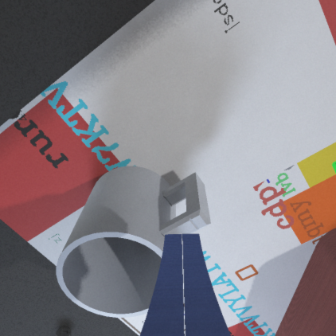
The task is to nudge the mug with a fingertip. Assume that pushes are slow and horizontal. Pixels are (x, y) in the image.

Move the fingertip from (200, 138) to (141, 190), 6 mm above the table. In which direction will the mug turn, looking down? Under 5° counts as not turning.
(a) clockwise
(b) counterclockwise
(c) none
b
